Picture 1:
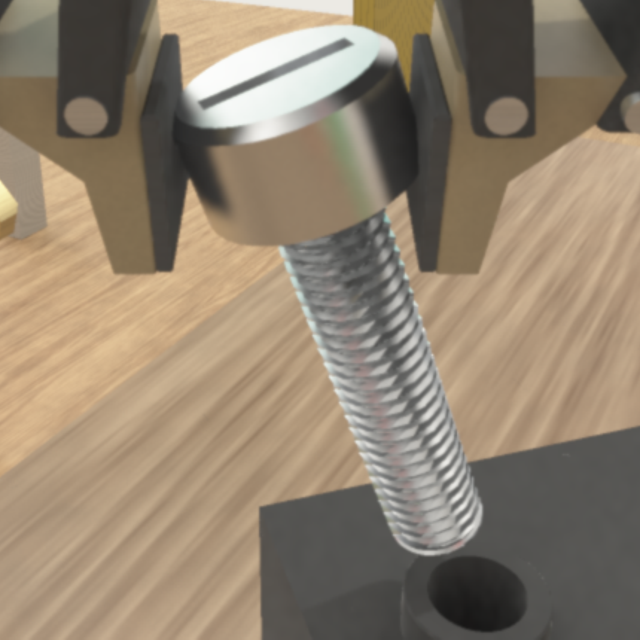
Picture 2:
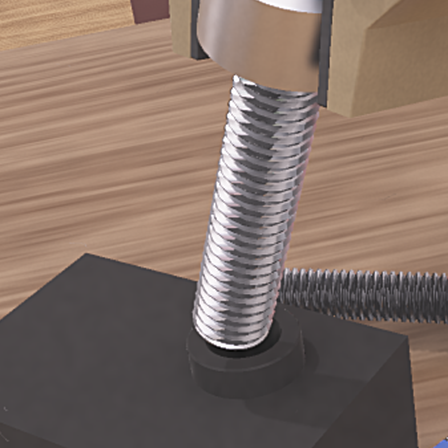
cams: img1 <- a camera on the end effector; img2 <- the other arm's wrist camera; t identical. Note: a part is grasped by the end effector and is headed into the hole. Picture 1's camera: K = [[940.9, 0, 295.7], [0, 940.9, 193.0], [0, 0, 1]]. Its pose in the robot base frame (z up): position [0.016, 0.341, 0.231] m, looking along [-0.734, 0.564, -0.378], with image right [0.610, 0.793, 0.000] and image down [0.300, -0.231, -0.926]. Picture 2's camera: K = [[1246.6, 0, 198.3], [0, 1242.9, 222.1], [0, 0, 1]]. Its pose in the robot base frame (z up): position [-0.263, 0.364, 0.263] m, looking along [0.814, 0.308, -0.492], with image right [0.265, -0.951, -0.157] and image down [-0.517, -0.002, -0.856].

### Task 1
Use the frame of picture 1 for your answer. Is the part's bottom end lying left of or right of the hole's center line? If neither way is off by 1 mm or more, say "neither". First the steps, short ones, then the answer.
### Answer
Bottom at (437, 519), hole at (477, 592)
Gap along the axis ≈ 9.3 mm
Pushed straight in, it lands at (433, 562)
Its miss has a component of 45.7 px left
Scale that way ≈ 6.13 px/mm
Offset = 45.7 / 6.13 = 7.5 mm
Final answer: left

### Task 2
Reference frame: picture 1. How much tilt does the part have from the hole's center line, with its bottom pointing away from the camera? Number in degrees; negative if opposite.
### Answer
10

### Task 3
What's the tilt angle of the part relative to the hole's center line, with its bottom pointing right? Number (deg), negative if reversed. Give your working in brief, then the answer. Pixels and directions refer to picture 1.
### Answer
Bottom at (437, 519)
50 mm back along its center line: (351, 282)
If it were straight, that would be at (456, 247)
The difference has a component of 98.0 px left
At about 6.97 px/mm, that's 98.0 / 6.97 = 14.1 mm
Its rear end leans asin(14.1 / 50) = 16° that way, so its bottom points right
Final answer: 16

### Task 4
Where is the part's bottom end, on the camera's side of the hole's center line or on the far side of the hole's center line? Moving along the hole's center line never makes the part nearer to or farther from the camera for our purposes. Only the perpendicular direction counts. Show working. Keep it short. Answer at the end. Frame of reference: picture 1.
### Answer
Picture 1: bottom at (437, 519), hole at (477, 592)
Picture 2: bottom at (230, 323), hole at (243, 334)
Let g be the gap along the axis, d the offset away from picture 1's camera, and s the offset to the right in picture 1
s ≈ -7.5 mm
In picture 1 it looks 10.0 mm out along the axis: 0.72 g + 0.7 d + 0.02 s = 10.0
In picture 2 it looks 2.6 mm out along the axis: 0.82 g - 0.2 d + 0.54 s = 2.6
Solving: g = 9.3 mm, d = 4.9 mm
Final answer: far side
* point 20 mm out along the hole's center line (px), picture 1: (486, 493)
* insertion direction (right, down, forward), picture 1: [0.00, 0.93, 0.38]
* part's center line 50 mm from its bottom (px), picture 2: (270, 123)
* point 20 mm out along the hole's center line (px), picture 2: (229, 254)
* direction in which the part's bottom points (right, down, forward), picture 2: [-0.12, 0.75, 0.65]
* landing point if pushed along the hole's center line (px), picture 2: (237, 360)
